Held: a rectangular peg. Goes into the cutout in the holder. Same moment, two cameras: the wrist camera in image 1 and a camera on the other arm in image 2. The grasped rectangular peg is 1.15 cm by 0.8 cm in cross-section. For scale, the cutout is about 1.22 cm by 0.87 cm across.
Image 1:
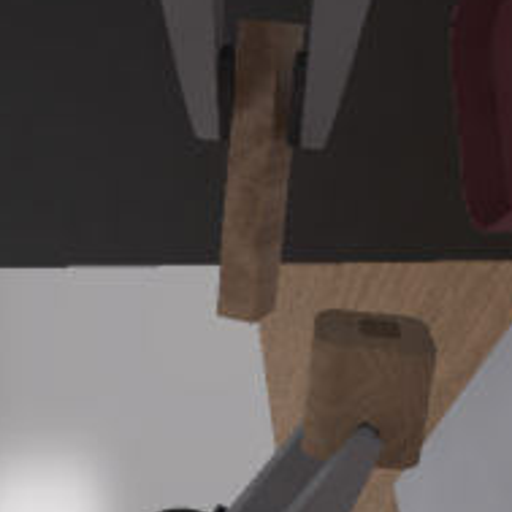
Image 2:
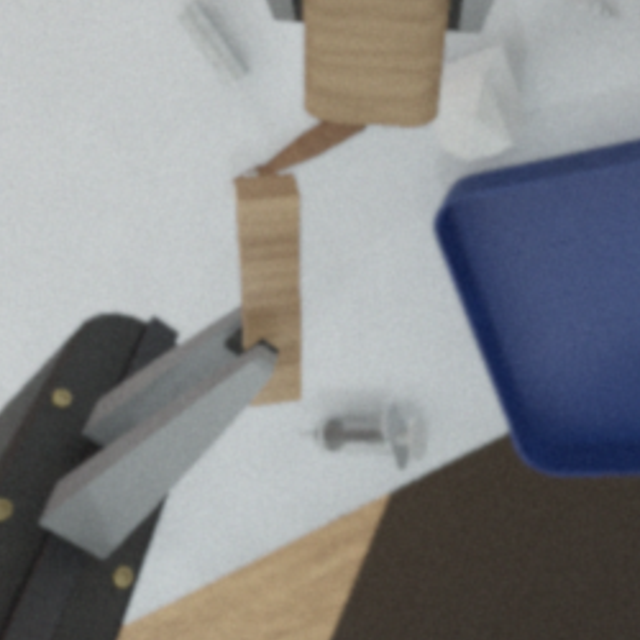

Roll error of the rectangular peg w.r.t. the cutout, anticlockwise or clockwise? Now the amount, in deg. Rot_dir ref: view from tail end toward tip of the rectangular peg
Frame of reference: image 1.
clockwise, 19 degrees
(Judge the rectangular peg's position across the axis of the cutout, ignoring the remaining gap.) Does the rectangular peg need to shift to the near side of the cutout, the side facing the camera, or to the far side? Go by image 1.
far
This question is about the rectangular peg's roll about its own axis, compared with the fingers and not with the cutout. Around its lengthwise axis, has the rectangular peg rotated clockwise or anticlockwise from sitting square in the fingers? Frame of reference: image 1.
clockwise
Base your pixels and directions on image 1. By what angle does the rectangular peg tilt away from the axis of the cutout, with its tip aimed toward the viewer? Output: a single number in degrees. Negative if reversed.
0
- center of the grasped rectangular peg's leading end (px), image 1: [246, 312]
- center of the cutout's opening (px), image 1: [379, 327]
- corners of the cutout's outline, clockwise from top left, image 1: [357, 317], [397, 321], [402, 339], [359, 335]
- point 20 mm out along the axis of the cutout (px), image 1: [391, 236]
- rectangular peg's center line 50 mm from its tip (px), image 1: [271, 41]
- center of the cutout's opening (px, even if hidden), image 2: [382, 96]
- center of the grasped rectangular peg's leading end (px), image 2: [266, 186]
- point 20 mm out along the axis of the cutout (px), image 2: [377, 180]
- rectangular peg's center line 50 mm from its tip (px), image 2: [273, 380]
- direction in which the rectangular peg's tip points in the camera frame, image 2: [0.02, -0.83, -0.56]
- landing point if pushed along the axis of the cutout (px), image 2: [265, 155]
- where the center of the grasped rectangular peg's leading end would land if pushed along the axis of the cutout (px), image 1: [243, 343]
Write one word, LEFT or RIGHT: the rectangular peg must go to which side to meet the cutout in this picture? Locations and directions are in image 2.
RIGHT
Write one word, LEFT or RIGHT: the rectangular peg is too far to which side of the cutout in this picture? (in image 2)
LEFT
